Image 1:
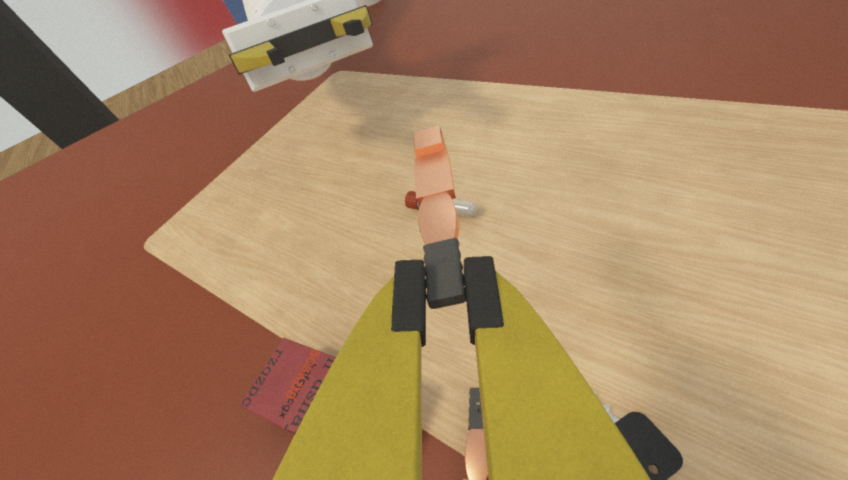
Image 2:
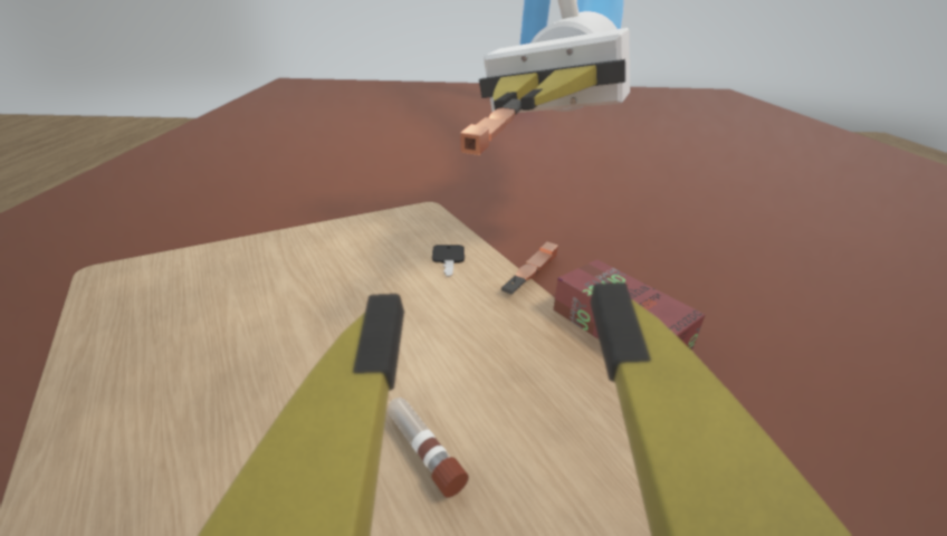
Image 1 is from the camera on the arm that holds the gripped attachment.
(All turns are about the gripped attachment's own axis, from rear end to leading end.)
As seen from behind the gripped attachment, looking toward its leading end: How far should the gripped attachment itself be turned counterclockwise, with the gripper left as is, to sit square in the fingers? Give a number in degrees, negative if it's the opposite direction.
-12
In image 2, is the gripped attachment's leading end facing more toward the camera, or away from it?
Toward
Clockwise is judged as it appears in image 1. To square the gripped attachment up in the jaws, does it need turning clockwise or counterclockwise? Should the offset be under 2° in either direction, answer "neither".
Clockwise
